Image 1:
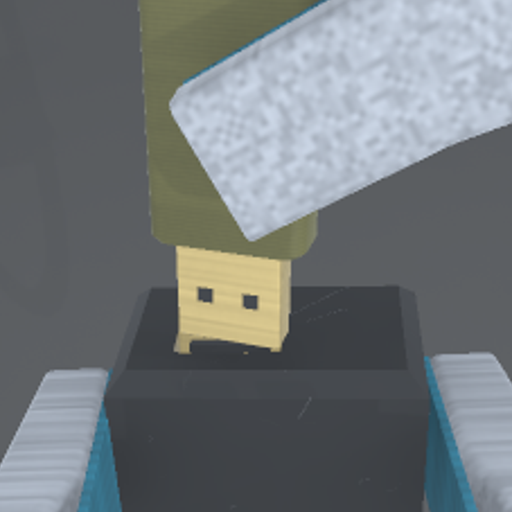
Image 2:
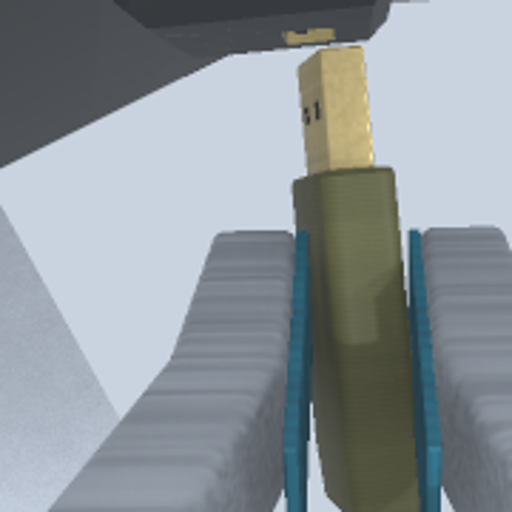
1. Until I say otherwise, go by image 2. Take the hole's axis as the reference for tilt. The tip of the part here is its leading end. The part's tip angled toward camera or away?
away
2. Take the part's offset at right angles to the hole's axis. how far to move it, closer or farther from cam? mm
farther, 1.0 mm
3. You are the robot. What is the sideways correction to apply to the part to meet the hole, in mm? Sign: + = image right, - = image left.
-1.8 mm
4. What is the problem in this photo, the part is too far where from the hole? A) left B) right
B
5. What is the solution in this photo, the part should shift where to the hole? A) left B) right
A
